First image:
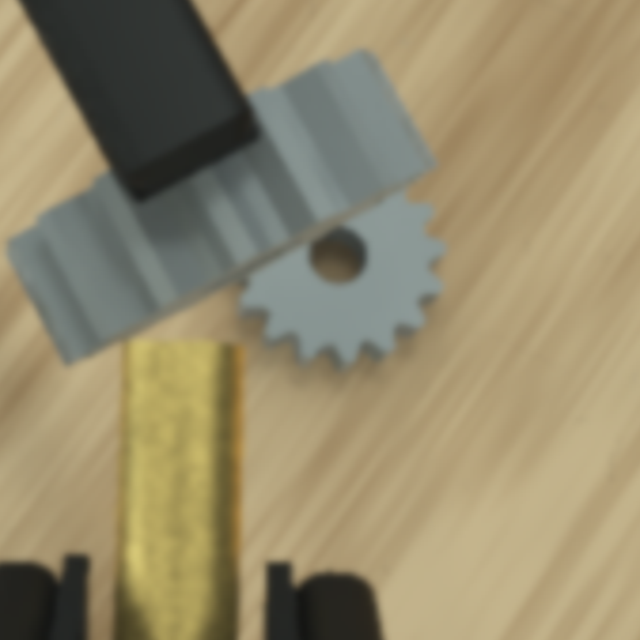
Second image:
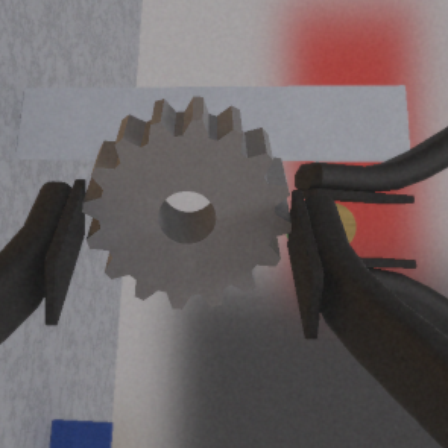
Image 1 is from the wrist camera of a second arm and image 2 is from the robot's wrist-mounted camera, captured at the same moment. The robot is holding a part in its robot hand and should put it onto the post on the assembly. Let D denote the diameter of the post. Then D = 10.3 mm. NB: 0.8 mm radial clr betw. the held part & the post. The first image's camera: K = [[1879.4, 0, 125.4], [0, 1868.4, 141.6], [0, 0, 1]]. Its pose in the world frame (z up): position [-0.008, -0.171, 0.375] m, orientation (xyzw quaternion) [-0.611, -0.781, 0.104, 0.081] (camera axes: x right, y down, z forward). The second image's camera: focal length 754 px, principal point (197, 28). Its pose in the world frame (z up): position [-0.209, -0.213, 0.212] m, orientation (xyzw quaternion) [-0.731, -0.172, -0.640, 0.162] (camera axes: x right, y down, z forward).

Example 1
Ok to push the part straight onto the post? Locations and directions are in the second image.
Not yet. Tilt the part's back end 2.1° left and 30.2° up in the image, pivoting on its leading end. Shift the part 32.4 mm right and 8.0 mm down in the image. Then slide it straight on.

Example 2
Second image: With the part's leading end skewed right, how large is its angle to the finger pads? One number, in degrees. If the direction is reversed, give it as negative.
0.0
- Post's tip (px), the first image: (183, 345)
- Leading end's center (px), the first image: (251, 267)
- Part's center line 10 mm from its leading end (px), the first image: (204, 181)
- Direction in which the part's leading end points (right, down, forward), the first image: [0.47, 0.87, -0.13]
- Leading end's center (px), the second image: (188, 187)
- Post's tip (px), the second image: (333, 225)
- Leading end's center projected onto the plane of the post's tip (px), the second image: (191, 190)
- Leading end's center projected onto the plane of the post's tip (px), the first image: (249, 376)

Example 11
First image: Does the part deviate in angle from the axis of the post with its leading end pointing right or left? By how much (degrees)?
30.0° right

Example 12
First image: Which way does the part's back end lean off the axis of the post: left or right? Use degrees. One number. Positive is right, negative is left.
-30.0

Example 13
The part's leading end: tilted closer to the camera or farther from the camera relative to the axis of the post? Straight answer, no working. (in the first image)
Farther

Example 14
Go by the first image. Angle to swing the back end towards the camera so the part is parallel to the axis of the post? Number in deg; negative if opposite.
-4.4
